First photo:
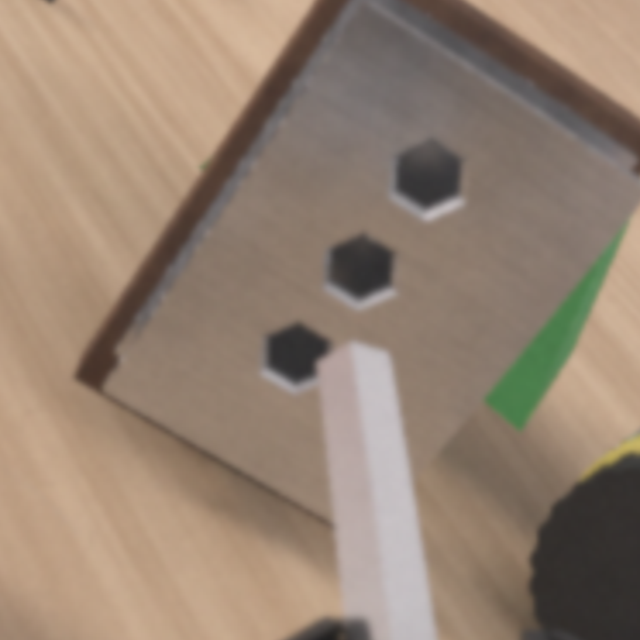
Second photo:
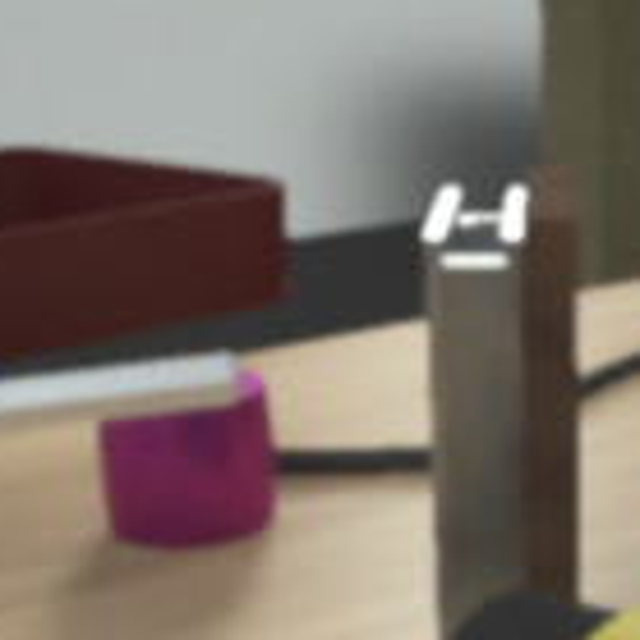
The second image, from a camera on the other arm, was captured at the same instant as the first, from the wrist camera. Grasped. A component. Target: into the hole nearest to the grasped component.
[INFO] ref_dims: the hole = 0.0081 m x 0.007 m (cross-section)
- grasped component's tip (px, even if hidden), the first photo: (354, 371)
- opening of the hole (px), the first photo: (361, 271)
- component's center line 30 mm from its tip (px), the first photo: (387, 612)
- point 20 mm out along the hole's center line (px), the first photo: (357, 360)
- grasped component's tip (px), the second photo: (236, 378)
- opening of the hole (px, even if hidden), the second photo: (442, 398)
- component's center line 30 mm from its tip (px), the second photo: (18, 404)
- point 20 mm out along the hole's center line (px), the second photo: (292, 400)
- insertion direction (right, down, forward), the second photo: [1.00, -0.01, -0.07]
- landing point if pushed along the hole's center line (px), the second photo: (442, 375)
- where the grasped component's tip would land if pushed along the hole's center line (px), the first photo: (360, 244)
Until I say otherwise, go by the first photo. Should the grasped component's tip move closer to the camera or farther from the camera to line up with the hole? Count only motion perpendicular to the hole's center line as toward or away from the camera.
farther
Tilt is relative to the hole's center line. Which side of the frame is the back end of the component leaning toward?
Right
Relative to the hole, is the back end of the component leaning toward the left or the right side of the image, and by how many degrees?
Toward the right side, 7 degrees
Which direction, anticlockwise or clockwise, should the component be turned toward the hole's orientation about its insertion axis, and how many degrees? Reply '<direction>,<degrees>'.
clockwise,10
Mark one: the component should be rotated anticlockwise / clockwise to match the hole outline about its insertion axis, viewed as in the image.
clockwise
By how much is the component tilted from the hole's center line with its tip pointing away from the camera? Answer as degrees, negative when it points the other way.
-8
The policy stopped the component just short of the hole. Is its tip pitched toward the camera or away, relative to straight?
Its tip is pitched toward the camera.
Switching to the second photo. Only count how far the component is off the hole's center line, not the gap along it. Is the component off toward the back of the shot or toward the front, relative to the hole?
Toward the back
